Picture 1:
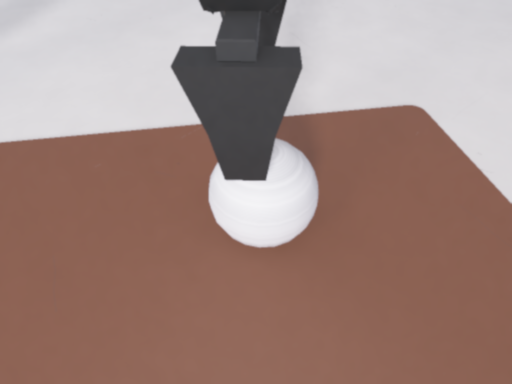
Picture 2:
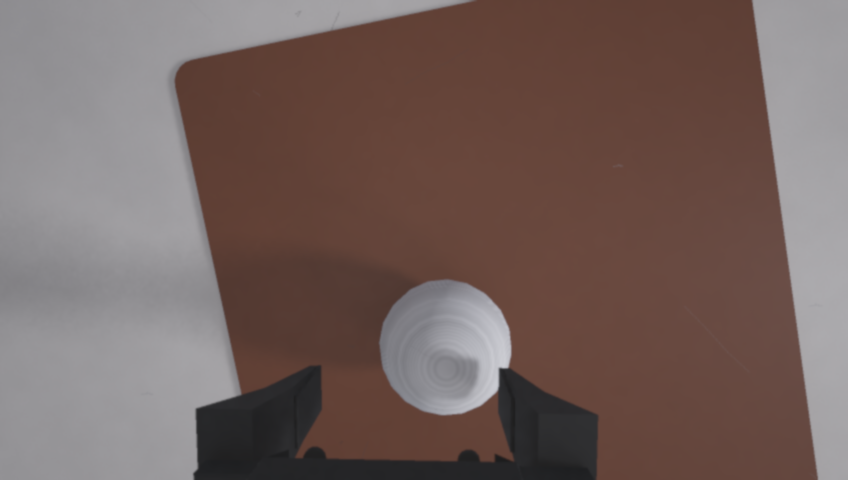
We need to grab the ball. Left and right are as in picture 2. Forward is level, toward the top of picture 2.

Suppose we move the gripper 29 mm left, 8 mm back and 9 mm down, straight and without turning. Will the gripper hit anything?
Yes

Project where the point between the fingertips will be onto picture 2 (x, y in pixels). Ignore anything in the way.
[336, 397]

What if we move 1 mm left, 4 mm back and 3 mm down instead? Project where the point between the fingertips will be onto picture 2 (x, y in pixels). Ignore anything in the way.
[407, 395]

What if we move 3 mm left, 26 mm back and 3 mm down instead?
[402, 452]

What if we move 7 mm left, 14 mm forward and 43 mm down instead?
[400, 319]

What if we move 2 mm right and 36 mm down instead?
[419, 355]

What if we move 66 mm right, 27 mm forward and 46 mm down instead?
[557, 291]

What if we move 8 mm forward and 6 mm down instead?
[410, 360]

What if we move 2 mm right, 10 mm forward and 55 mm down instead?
[421, 322]
